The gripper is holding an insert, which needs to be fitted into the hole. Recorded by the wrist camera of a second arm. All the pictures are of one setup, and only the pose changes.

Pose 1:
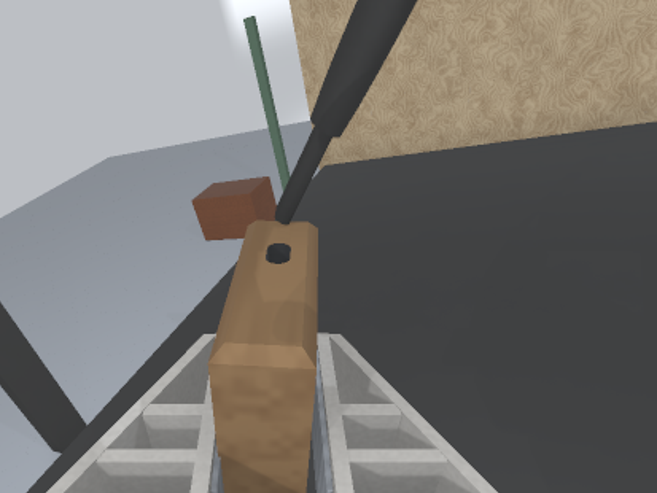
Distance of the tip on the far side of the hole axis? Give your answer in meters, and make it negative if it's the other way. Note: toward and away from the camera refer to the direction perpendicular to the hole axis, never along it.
0.0104
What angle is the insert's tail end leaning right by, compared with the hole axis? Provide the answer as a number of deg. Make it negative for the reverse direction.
24
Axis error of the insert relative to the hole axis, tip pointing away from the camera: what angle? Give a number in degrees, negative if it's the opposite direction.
3

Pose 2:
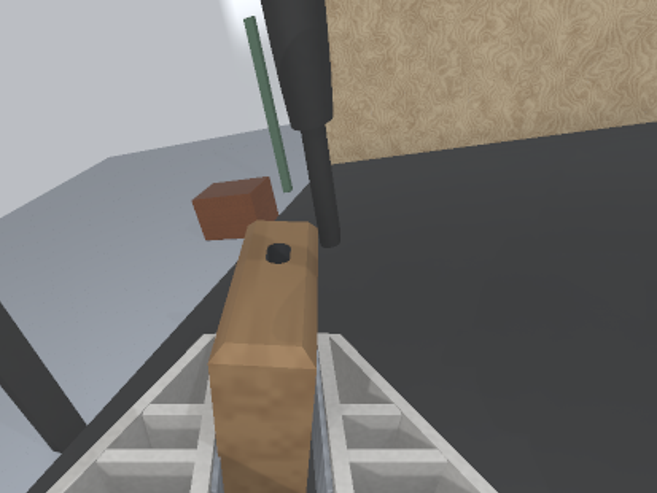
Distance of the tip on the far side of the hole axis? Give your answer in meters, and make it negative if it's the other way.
-0.0020
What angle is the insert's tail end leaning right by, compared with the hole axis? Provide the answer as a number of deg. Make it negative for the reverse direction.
-13

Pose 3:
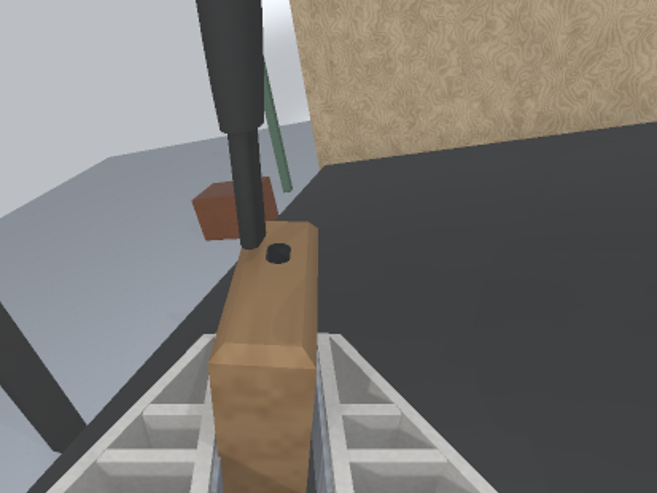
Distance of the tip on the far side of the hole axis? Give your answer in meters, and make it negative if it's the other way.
-0.0005
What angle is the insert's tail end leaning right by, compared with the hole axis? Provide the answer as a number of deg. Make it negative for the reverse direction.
-4
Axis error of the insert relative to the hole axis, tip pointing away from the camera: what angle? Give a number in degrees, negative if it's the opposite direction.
0

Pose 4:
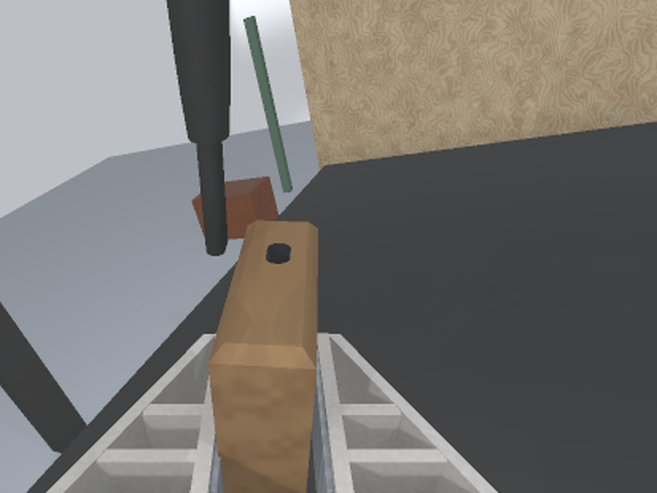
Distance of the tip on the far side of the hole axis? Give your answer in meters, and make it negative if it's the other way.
0.0006
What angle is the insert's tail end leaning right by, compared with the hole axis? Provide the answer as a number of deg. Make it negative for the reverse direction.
0
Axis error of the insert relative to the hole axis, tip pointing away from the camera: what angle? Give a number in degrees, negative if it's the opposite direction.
0

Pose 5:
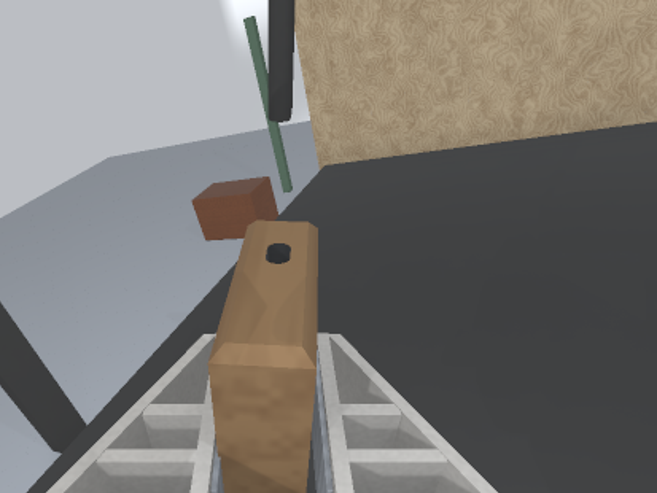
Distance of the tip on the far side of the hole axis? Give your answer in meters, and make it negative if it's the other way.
0.0000
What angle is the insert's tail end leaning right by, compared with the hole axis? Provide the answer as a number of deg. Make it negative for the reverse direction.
0
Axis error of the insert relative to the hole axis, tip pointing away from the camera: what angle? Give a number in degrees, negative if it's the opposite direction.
0

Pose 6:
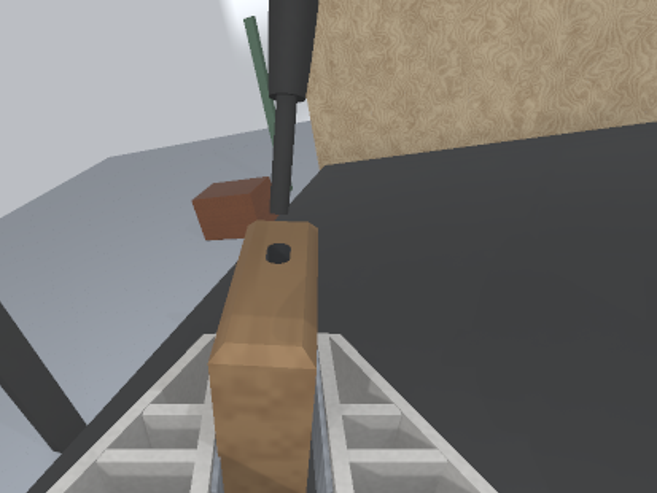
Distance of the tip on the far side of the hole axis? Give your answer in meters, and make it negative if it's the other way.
0.0041
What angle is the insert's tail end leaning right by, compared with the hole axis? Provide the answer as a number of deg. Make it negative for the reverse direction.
3
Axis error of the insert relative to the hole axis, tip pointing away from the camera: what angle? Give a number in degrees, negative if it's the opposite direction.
-18
